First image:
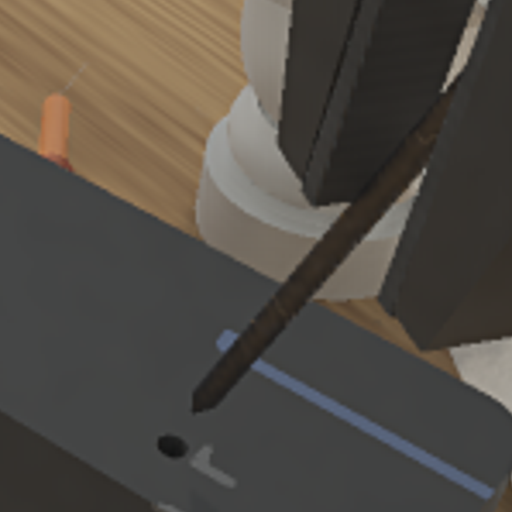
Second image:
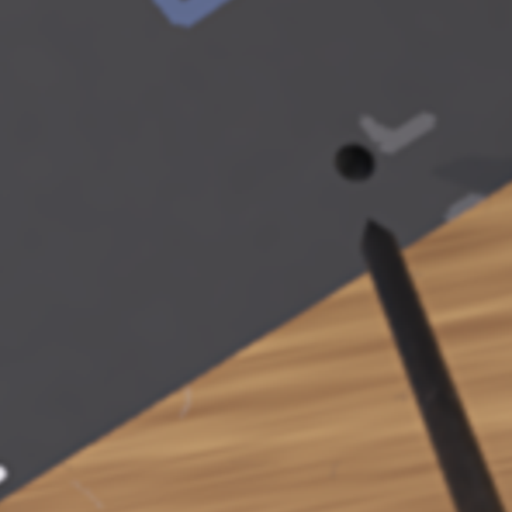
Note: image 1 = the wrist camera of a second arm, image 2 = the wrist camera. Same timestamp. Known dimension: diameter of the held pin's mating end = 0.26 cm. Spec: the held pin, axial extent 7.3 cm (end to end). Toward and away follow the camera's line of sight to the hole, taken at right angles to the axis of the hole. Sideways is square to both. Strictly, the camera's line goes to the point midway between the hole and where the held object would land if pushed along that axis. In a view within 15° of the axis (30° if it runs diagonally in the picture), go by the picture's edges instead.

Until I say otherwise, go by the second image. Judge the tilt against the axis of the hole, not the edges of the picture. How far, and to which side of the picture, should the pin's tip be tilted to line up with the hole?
19° to the right
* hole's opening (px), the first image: [172, 446]
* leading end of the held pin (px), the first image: [193, 412]
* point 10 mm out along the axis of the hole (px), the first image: [193, 379]
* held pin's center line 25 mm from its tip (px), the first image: [283, 306]
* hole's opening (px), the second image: [355, 162]
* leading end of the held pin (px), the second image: [369, 221]
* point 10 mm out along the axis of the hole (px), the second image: [326, 218]
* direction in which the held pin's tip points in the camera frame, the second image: [-0.33, -0.40, 0.86]
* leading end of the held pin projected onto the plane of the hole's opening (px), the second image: [391, 174]
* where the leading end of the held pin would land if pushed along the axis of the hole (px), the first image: [175, 467]
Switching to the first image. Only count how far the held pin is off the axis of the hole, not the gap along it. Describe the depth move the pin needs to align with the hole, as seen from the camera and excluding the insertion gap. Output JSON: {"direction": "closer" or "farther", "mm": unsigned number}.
{"direction": "farther", "mm": 2.7}
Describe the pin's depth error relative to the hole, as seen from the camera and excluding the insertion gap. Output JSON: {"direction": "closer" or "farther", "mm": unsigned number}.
{"direction": "closer", "mm": 2.7}
